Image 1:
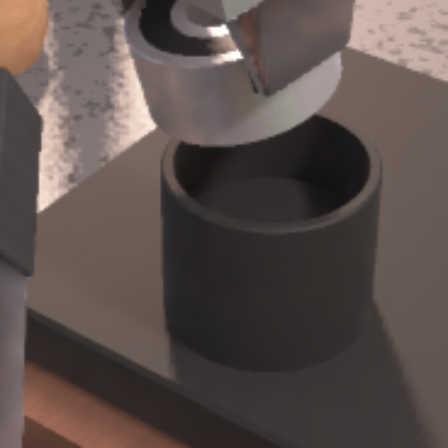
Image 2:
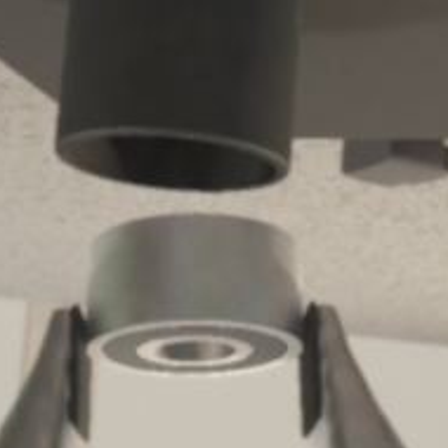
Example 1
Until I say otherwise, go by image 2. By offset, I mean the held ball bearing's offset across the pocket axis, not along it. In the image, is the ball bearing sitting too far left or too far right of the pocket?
Right

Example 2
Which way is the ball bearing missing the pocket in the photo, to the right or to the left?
It's missing it to the right.

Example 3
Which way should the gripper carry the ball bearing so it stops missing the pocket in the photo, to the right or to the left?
It should carry it to the left.

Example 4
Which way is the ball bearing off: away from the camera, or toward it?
toward

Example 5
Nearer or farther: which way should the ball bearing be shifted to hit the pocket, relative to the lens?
Farther

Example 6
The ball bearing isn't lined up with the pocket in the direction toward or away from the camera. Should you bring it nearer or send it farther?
Farther

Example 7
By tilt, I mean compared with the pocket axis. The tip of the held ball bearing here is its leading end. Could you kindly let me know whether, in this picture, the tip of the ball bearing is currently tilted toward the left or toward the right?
The tip is tilted toward the left.

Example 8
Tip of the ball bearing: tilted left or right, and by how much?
Left by 5°

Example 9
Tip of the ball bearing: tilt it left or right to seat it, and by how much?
Right by 5°

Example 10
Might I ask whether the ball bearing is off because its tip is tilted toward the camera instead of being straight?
No

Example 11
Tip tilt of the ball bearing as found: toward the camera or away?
As found, the tip is tilted 13° away from the camera.
